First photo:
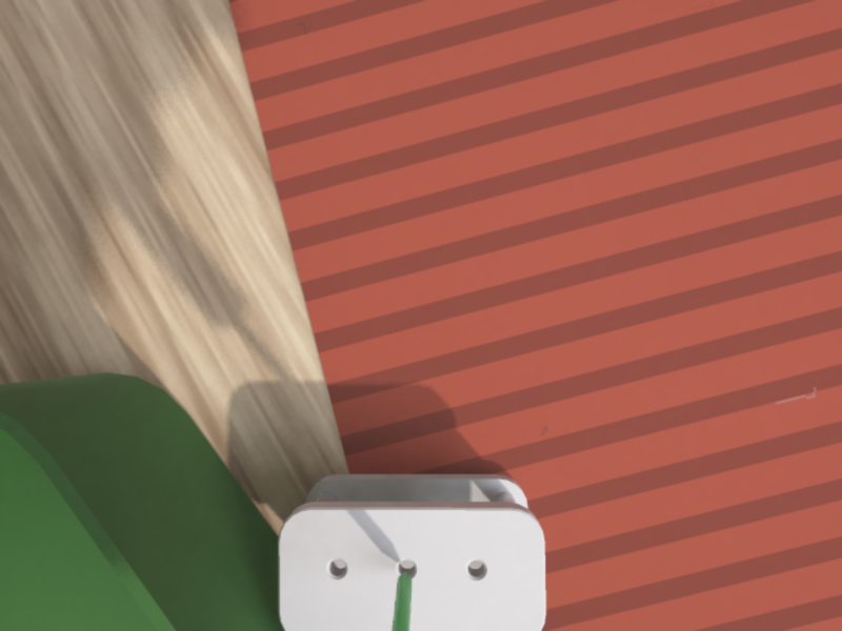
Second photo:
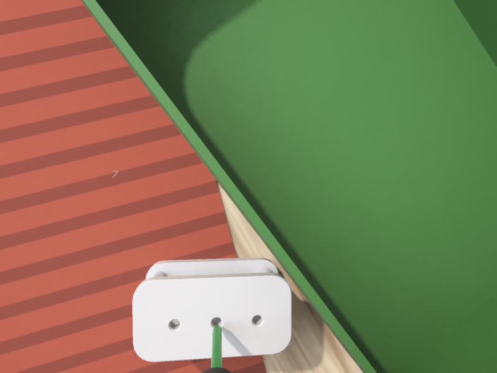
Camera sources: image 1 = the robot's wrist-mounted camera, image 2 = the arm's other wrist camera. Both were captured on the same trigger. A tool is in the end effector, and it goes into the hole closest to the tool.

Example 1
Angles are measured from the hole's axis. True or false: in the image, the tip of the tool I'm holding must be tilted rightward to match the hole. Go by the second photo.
False
